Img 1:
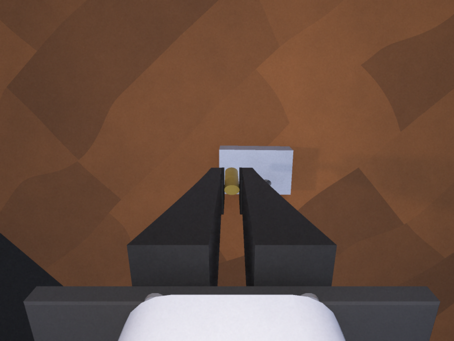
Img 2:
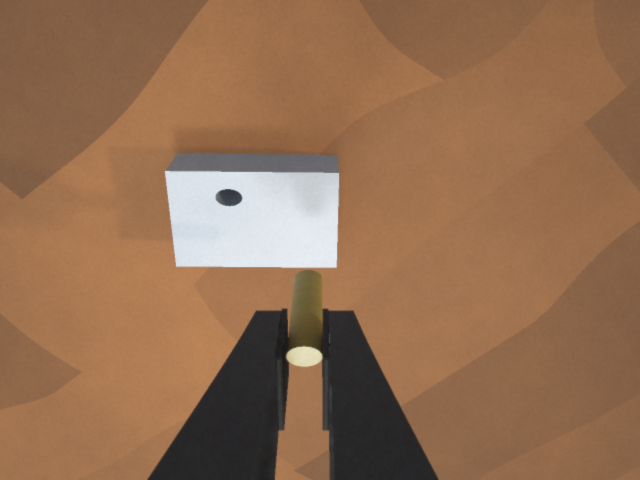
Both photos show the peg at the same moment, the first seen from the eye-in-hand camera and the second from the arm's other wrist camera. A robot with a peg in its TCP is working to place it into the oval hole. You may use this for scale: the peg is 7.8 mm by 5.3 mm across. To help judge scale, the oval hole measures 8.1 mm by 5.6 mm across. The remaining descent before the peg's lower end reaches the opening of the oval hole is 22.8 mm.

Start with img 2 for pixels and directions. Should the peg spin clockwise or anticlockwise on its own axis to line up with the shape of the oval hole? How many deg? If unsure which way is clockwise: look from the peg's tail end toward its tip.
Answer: Clockwise, 1°

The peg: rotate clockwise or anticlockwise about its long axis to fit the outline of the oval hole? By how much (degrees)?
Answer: Clockwise, 1°

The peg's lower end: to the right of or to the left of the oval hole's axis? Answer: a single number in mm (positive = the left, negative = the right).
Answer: -26

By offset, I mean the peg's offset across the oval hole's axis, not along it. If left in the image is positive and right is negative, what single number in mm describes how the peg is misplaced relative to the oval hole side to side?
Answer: -26 mm

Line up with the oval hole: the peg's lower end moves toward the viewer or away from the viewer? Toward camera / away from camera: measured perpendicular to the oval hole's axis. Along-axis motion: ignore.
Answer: Toward

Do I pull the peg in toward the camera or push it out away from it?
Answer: Pull it in toward the camera, 9 mm.

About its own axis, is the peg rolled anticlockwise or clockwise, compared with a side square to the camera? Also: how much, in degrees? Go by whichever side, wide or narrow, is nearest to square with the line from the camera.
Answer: Anticlockwise, 3°

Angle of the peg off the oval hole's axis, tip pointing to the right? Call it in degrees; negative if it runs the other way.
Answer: 1
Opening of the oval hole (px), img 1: (265, 183)
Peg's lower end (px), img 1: (231, 171)
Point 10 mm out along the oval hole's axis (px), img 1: (267, 187)
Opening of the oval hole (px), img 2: (228, 197)
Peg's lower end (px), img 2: (308, 278)
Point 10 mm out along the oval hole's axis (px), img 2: (223, 211)
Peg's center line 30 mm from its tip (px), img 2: (304, 344)
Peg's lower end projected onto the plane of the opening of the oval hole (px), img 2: (309, 240)
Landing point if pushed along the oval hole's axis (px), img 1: (231, 163)

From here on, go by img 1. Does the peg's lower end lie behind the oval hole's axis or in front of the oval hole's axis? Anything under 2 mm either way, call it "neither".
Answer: In front
